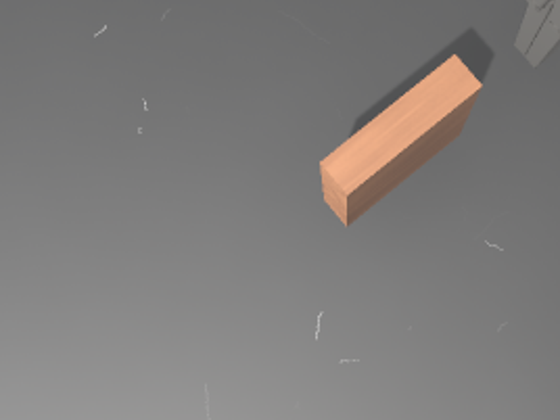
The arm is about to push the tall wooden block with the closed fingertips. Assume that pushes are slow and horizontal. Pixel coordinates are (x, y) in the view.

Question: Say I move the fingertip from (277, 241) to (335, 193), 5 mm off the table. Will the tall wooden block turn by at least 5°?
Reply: No.
